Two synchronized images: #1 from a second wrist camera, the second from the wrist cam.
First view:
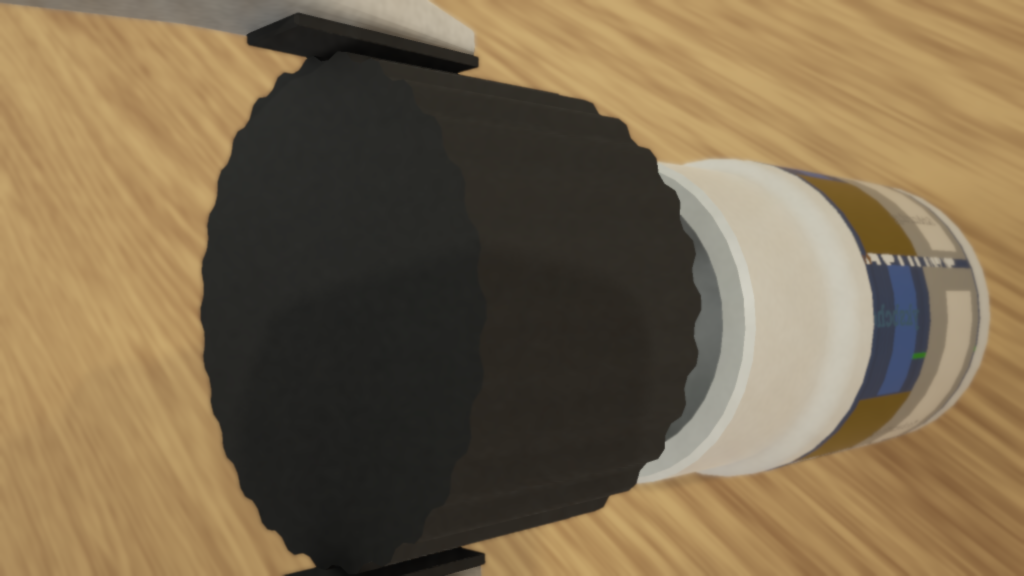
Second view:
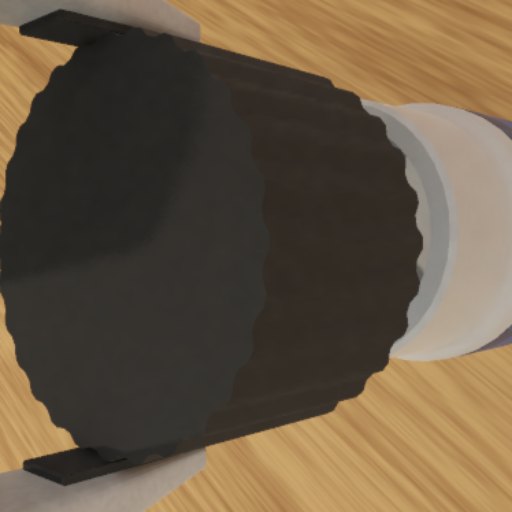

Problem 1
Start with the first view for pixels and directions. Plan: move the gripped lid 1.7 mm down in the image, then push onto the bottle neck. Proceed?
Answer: Yes. It's already straight, so go ahead.
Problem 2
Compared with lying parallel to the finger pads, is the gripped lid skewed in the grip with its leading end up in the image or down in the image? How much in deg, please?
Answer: Up, 1°
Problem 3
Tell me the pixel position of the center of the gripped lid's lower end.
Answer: [525, 306]
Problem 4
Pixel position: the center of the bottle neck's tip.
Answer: [607, 320]
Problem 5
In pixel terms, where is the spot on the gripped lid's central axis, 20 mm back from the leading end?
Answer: [356, 311]
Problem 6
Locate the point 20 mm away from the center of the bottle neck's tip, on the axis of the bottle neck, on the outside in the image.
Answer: [472, 325]
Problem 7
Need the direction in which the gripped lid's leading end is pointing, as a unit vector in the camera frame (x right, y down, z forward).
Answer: [0.72, -0.01, 0.69]
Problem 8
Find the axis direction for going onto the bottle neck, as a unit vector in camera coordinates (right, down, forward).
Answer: [0.71, 0.00, 0.70]
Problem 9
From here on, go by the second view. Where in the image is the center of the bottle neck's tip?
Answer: [332, 231]
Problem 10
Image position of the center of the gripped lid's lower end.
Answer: [267, 244]
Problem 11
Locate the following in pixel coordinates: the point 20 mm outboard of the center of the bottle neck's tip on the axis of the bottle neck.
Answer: [226, 230]
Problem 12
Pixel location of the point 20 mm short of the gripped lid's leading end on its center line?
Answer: [138, 244]
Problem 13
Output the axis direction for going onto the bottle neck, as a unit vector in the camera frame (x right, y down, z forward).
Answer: [0.70, 0.01, 0.71]
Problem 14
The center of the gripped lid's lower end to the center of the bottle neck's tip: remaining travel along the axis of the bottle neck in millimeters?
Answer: 13.0 mm
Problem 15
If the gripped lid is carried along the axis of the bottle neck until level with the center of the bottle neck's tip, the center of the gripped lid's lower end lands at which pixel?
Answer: [331, 244]
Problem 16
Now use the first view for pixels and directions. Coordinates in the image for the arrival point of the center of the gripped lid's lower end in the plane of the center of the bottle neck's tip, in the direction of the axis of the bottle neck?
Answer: [608, 304]
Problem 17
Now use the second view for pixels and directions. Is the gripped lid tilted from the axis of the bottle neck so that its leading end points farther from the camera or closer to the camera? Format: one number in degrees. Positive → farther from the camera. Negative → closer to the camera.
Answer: 1
